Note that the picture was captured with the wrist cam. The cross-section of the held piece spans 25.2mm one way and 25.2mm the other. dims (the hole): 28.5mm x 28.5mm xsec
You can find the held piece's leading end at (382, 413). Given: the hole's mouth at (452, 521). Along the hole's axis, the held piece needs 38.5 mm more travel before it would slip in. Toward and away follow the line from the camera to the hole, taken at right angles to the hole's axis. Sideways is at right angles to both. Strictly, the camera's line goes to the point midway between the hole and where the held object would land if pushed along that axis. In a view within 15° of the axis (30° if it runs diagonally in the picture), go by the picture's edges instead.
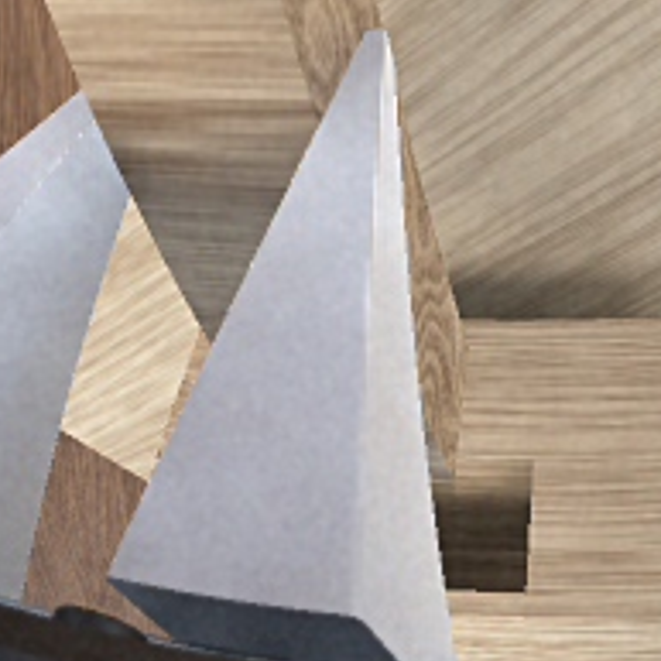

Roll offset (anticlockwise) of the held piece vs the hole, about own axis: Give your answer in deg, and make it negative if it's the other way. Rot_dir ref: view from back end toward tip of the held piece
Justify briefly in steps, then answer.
Across its tip, its midline runs from (312, 409) to (456, 415)
Matched to the hole, that would run from (312, 408) to (456, 416)
So it's rolled about 1° anticlockwise
So: +1
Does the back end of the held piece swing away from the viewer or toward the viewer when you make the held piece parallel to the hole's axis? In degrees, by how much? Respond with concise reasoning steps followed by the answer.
Tip at (382, 413)
50 mm back along its center line: (289, 193)
If it were straight, that would be at (289, 193)
The difference has a component of 0.0 px toward the viewer
At about 5.54 px/mm, that's 0.0 / 5.54 = 0.0 mm
Its back end leans asin(0.0 / 50) = 0° that way
So: 0°
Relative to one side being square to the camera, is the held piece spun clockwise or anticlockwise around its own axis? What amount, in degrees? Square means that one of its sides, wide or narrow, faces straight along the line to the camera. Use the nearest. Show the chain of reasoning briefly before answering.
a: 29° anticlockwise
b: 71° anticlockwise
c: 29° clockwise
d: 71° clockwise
Across its tip, its midline runs from (312, 409) to (456, 415)
Square to the camera, that would run from (314, 439) to (450, 386)
So it's rolled about 29° clockwise
So: c
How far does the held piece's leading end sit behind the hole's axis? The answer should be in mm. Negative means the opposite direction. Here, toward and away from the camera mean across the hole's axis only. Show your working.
Tip at (382, 413), hole at (452, 521)
Gap along the axis ≈ 38.5 mm
Pushed straight in, it lands at (434, 517)
Its miss has a component of 10.4 px away from the viewer
Scale that way ≈ 4.69 px/mm
Offset = 10.4 / 4.69 = 2.2 mm
So: +2.2
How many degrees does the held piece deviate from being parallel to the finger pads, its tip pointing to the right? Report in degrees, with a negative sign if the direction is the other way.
0
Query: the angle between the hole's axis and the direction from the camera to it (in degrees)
28
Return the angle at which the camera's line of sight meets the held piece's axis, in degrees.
35
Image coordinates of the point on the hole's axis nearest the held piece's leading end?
(403, 417)
